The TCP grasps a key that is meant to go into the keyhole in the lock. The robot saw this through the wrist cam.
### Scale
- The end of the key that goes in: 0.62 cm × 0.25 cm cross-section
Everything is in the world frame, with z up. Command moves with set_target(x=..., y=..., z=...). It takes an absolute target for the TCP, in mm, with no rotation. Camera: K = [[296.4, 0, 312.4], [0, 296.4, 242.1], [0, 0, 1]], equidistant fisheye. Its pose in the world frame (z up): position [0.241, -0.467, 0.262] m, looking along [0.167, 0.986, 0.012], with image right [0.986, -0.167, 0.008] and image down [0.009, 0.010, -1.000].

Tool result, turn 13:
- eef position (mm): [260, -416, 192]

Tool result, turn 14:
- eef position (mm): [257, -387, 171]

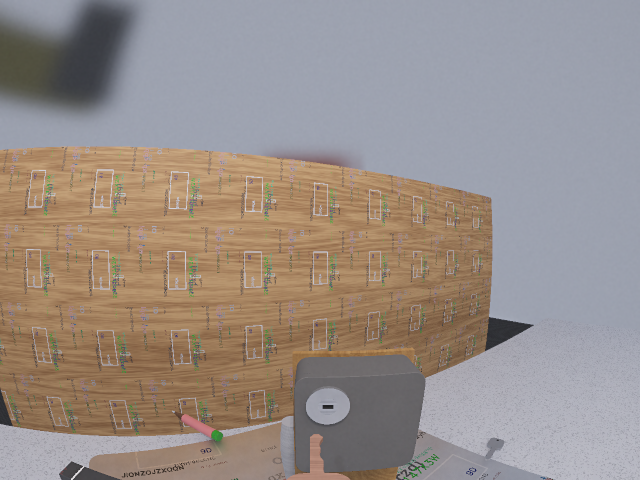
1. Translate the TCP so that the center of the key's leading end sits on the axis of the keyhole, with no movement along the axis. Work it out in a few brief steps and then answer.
Now at [257, -387, 171]
Move by [8, -1, -7]
x: 257 + 8 = 265
y: -387 - 1 = -388
z: 171 - 7 = 164
=> set_target(x=265, y=-388, z=164)
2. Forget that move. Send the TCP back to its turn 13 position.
set_target(x=260, y=-416, z=192)
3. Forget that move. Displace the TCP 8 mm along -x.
set_target(x=249, y=-387, z=171)
